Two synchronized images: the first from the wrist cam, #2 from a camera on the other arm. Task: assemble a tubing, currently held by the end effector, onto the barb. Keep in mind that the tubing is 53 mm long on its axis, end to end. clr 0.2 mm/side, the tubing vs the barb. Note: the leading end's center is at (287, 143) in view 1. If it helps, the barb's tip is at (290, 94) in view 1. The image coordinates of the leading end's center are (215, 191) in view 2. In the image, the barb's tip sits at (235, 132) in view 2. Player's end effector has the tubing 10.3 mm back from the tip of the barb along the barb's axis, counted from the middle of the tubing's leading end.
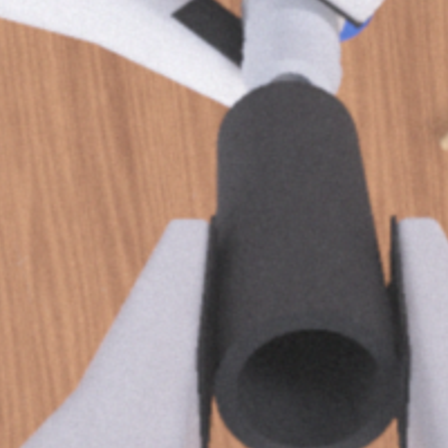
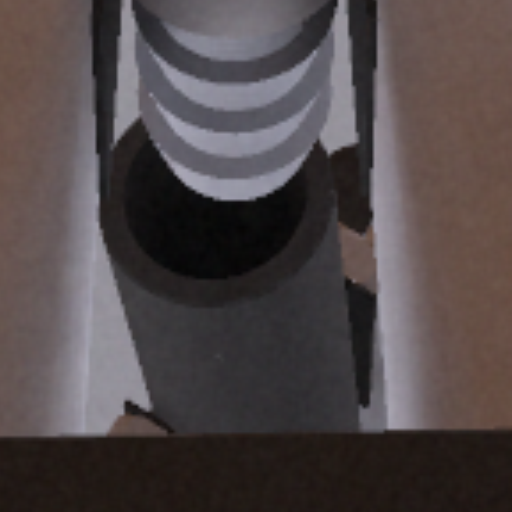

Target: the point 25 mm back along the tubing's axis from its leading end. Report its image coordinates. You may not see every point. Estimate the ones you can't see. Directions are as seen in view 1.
(296, 242)
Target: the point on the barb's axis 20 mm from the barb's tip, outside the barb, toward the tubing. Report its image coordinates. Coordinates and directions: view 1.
(288, 171)
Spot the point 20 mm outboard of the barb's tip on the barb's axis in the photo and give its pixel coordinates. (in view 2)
(235, 255)
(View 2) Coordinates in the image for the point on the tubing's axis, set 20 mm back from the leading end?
(236, 300)
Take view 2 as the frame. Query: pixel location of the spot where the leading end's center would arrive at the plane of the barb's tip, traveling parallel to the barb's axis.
(213, 125)
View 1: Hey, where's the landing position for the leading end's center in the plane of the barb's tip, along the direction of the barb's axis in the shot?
(288, 105)
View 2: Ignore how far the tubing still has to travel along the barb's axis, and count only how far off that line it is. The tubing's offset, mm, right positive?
-2 mm
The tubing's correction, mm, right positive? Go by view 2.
2 mm
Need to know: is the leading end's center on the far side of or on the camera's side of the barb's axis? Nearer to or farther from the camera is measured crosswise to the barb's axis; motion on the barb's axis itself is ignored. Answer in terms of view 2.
far side
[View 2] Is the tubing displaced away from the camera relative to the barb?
Yes
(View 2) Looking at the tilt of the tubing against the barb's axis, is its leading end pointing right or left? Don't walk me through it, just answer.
left
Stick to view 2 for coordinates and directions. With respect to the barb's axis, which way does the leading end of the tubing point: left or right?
left
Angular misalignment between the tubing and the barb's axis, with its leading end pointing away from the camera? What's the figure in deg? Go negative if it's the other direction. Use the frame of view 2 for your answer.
-0.9
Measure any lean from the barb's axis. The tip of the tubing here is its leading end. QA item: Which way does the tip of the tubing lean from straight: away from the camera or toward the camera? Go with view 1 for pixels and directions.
The tip leans 3.6° away from the camera.
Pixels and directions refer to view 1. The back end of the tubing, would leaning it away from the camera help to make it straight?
Yes
